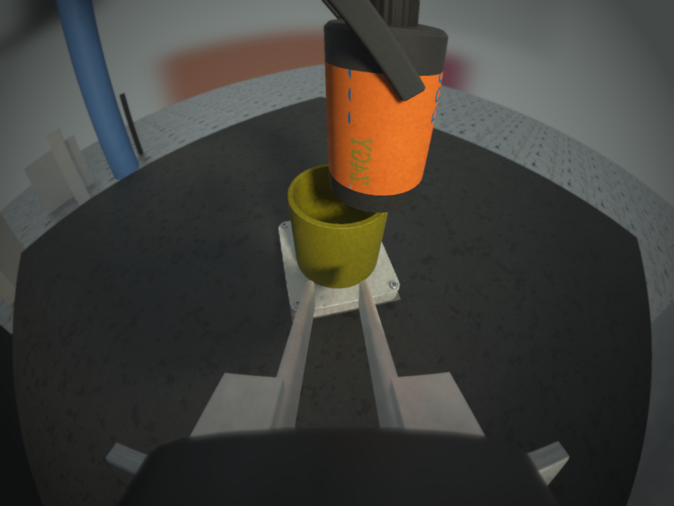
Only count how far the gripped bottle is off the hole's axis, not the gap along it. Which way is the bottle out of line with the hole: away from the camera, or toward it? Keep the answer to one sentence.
It is out of line toward the camera.

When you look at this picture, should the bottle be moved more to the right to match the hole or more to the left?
left

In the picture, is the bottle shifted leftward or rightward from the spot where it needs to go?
It's shifted rightward.

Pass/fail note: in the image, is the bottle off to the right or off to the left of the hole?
Off to the right

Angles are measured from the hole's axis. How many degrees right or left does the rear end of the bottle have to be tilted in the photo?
2° right.

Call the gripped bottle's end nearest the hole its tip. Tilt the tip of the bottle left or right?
Left

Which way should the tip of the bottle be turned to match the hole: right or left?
Left
